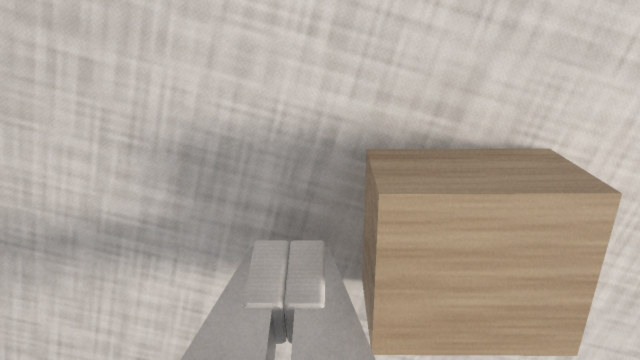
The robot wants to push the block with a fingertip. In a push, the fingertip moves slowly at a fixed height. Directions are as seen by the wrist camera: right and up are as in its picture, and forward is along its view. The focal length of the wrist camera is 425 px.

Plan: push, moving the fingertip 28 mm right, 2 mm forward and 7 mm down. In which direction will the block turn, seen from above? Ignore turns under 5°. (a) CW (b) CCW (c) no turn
b
